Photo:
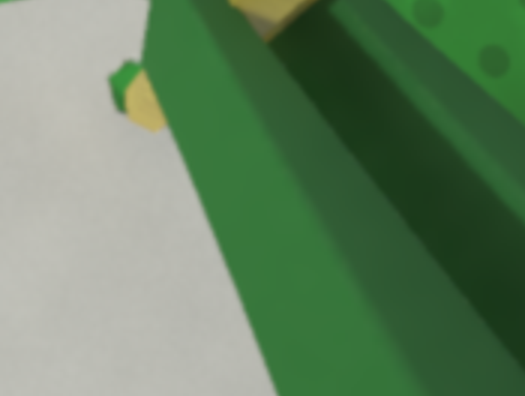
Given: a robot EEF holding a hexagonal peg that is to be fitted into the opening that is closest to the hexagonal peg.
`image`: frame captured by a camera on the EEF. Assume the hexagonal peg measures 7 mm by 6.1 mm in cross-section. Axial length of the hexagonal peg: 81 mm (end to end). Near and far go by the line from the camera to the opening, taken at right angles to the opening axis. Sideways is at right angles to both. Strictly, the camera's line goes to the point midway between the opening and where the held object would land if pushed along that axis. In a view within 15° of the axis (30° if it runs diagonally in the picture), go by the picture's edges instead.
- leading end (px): [152, 104]
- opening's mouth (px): [139, 88]
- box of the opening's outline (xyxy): [109, 57, 169, 118]
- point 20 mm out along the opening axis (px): [209, 58]
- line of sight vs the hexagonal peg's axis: 11°
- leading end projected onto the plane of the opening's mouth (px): [138, 110]
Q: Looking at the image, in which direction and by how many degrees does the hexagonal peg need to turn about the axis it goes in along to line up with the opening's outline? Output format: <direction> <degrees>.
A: counterclockwise 11
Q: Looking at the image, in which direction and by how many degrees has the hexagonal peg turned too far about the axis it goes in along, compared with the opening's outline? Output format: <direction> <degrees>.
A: clockwise 11
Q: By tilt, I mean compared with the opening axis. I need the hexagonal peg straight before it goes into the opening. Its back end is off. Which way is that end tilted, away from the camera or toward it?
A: Toward the camera.
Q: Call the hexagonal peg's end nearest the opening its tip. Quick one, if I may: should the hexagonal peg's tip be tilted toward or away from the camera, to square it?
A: Toward
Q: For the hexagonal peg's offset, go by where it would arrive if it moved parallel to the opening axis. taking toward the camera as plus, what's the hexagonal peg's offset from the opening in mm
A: +1 mm
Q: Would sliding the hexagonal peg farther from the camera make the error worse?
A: No
